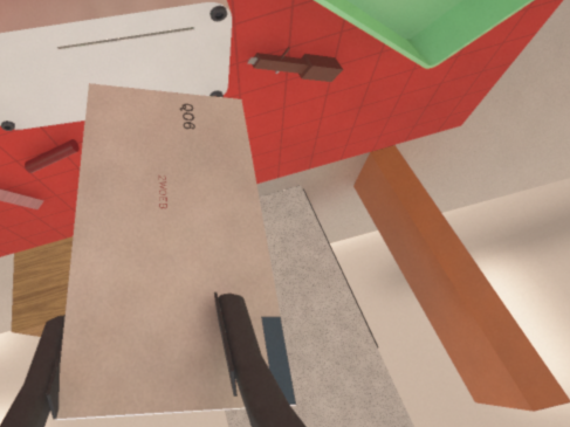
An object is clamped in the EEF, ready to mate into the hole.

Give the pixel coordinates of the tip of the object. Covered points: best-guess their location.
[167, 92]

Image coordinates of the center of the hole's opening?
[125, 38]

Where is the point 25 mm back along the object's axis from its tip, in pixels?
[170, 157]

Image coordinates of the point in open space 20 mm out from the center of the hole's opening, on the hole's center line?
[128, 76]

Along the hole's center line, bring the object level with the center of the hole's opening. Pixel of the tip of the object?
[159, 33]

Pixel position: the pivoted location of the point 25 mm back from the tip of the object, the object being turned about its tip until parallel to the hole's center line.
[177, 155]

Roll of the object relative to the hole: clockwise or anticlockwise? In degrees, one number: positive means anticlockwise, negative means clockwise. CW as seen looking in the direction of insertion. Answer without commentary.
-18

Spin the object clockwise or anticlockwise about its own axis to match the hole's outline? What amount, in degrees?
anticlockwise, 18°

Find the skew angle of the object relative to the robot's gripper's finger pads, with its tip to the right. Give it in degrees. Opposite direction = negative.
5

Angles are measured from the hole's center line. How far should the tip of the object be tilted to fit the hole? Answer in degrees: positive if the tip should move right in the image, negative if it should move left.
-4°

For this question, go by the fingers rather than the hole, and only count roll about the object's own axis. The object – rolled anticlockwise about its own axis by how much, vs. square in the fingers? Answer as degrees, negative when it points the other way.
-18

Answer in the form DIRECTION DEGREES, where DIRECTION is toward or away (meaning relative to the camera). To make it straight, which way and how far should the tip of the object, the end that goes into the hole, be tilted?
away 3

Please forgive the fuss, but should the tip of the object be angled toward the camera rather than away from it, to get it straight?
No
